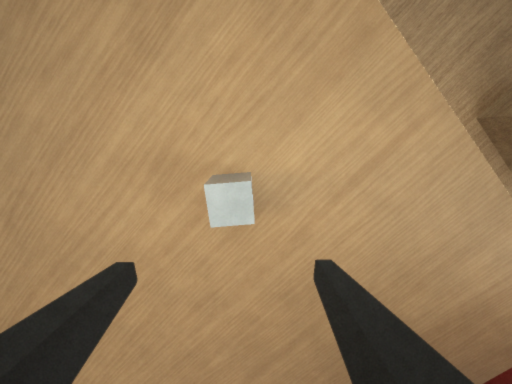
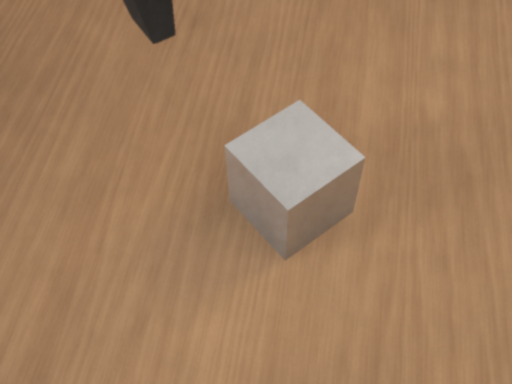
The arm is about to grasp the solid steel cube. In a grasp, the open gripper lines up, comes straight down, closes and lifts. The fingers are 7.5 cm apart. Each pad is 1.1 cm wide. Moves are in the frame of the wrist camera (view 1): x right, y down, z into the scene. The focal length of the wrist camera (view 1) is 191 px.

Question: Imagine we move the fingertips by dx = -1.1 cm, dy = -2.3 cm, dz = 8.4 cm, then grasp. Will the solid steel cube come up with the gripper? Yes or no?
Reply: Yes

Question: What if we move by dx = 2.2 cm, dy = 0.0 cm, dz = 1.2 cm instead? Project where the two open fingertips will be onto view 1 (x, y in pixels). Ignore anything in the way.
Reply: (198, 260) and (352, 258)

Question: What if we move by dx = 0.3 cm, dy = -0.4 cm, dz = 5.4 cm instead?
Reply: (189, 234) and (295, 233)
